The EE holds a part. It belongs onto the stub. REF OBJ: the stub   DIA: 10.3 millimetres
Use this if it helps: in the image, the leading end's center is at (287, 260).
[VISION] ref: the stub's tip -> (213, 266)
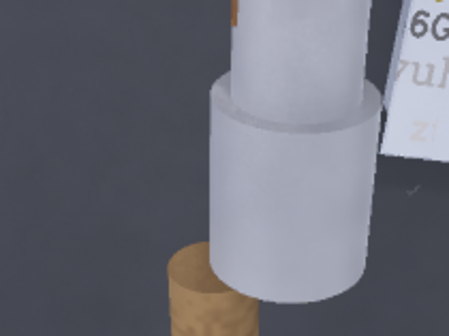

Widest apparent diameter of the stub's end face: 90 px
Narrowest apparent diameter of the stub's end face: 52 px
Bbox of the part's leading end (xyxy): [209, 220, 364, 304]
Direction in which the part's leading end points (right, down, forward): [-0.04, 0.80, 0.60]
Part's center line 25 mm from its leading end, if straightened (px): (291, 54)
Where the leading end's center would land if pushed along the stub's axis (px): (287, 264)

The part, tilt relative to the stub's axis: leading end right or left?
Left

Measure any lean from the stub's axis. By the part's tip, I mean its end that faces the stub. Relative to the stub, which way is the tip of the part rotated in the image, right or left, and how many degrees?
Left, 1.8 degrees

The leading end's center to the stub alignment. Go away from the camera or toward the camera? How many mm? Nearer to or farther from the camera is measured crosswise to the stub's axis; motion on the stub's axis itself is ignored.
0 mm

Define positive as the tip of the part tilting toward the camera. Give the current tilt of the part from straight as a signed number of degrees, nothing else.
2.2
